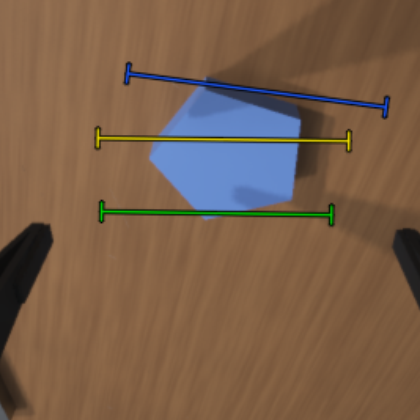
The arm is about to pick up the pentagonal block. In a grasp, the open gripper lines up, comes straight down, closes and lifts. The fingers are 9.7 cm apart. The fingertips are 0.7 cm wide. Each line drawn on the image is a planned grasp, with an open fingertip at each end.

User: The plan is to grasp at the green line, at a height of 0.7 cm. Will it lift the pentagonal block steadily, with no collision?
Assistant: No
